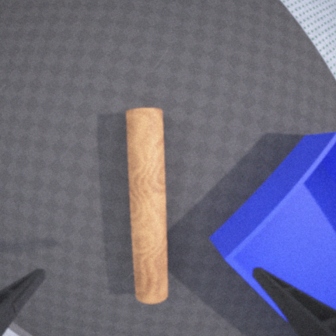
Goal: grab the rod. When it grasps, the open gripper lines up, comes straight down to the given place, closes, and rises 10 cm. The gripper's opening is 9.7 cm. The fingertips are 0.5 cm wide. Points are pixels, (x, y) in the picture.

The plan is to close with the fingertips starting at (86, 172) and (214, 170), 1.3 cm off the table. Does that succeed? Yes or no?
Yes
